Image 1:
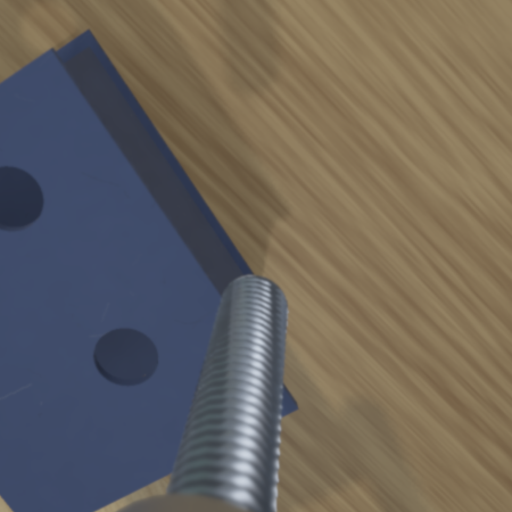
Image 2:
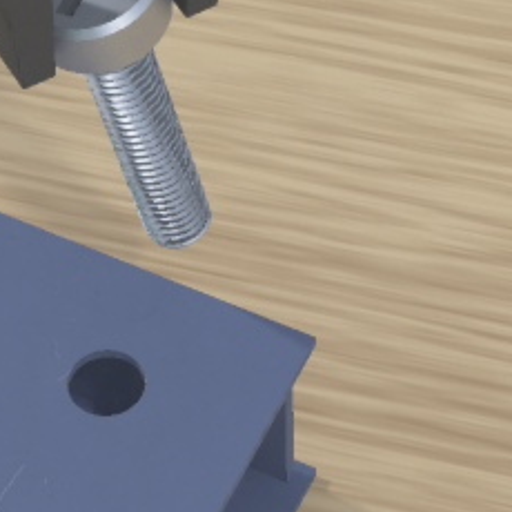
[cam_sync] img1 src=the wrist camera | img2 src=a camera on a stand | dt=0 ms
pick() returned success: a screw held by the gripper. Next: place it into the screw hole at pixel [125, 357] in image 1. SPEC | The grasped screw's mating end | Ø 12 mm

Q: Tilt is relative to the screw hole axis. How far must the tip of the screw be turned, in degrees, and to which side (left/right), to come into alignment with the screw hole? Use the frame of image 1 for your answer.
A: 10 degrees, left
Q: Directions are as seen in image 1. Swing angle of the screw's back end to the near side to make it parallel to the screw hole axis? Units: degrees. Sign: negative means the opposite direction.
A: -2
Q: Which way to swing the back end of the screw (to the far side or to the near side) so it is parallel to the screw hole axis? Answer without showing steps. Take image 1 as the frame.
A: Far side
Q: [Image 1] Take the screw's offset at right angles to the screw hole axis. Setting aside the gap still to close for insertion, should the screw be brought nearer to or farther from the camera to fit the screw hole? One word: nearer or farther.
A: farther
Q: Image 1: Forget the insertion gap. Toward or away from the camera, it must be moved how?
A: Away from the camera
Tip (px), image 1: (254, 303)
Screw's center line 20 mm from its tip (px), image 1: (244, 363)
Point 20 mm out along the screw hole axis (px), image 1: (114, 424)
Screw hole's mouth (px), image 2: (106, 382)
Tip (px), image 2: (178, 220)
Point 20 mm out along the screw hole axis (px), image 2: (99, 316)
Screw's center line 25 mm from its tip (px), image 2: (148, 139)
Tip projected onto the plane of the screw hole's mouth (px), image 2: (179, 249)
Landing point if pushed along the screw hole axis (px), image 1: (250, 282)
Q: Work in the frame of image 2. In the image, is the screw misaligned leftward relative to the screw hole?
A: No
